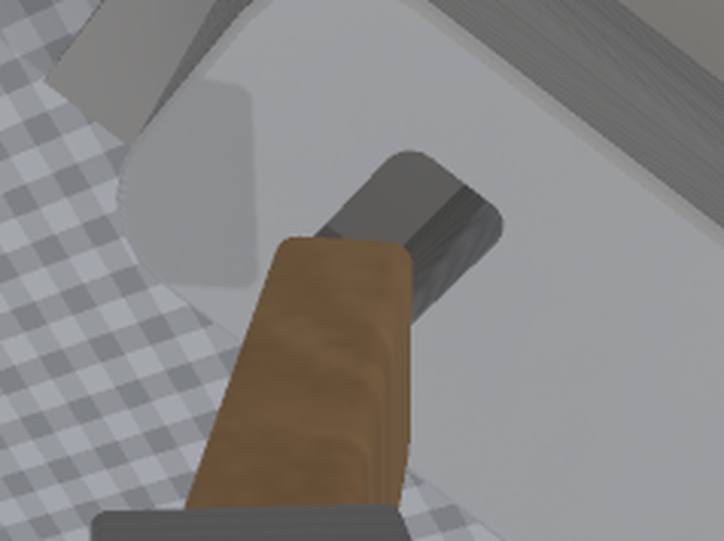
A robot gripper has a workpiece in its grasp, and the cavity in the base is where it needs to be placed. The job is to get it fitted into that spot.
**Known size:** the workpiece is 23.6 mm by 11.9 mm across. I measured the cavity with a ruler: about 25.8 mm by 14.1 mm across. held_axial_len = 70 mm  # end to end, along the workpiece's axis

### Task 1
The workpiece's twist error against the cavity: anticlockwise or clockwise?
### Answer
The twist error is anticlockwise.
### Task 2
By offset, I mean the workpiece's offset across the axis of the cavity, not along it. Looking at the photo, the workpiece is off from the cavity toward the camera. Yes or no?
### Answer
Yes
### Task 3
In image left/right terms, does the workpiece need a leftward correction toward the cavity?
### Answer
No
